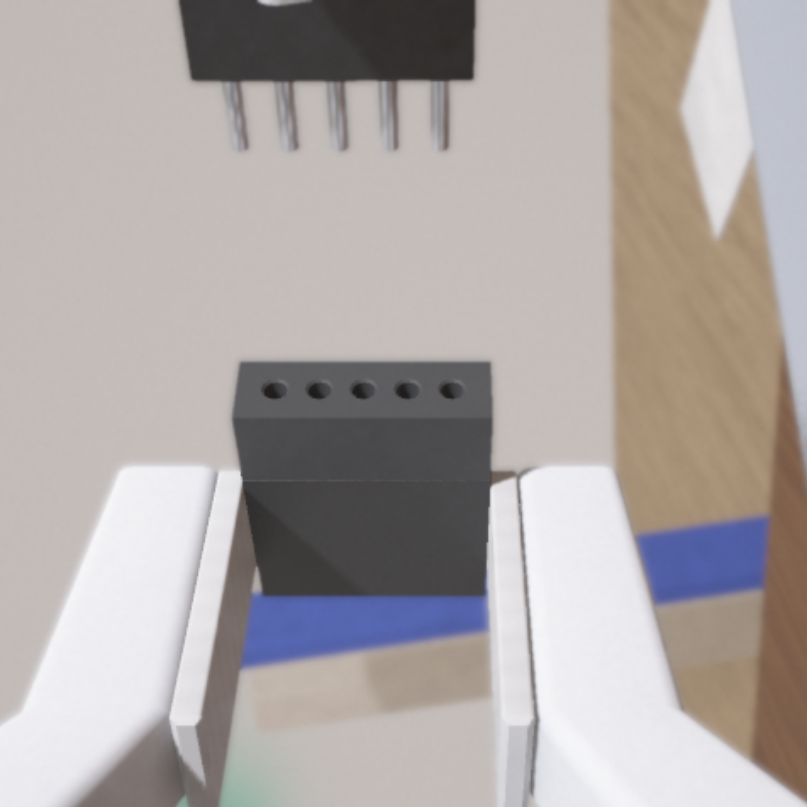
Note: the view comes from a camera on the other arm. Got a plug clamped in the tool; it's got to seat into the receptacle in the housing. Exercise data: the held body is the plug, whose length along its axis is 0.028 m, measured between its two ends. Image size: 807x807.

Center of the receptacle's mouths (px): [363, 388]
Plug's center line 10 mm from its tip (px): [331, 14]
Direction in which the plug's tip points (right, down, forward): [0.00, 0.67, 0.74]
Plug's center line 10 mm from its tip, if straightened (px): [331, 15]
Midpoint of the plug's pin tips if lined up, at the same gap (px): [351, 187]
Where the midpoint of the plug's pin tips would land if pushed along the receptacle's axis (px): [353, 348]

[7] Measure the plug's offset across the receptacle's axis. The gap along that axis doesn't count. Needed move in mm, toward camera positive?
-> 5 mm

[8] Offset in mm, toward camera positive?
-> -5 mm

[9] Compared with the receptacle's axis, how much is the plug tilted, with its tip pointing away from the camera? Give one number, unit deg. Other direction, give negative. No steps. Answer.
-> -1
